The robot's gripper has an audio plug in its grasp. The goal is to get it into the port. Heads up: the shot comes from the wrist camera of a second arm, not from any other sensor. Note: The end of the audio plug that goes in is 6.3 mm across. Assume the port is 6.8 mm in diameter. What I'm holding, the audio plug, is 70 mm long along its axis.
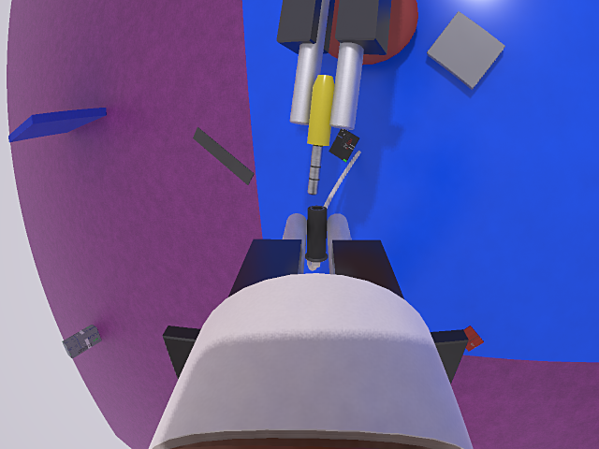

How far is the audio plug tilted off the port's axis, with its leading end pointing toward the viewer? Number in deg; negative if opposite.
1

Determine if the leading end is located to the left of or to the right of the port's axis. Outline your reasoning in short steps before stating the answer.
Leading end at (312, 194), port at (317, 208)
Gap along the axis ≈ 8.6 mm
Pushed straight in, it lands at (312, 207)
Its miss has a component of 5.0 px to the left
Scale that way ≈ 1.65 px/mm
Offset = 5.0 / 1.65 = 3.0 mm
Final answer: Left

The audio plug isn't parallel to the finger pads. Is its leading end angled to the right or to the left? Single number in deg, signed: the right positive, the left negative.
-1

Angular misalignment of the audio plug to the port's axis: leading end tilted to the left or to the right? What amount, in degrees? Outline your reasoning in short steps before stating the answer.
Leading end at (312, 194)
50 mm back along its center line: (321, 110)
If it were straight, that would be at (313, 109)
The difference has a component of 8.6 px to the right
At about 1.76 px/mm, that's 8.6 / 1.76 = 4.9 mm
Its rear end leans asin(4.9 / 50) = 6° that way, so its leading end points to the left
Final answer: Left, 6°

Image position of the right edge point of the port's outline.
(322, 208)

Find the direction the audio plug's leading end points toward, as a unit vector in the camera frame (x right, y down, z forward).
[-0.10, 0.94, 0.33]

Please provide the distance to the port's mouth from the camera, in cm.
19.3 cm
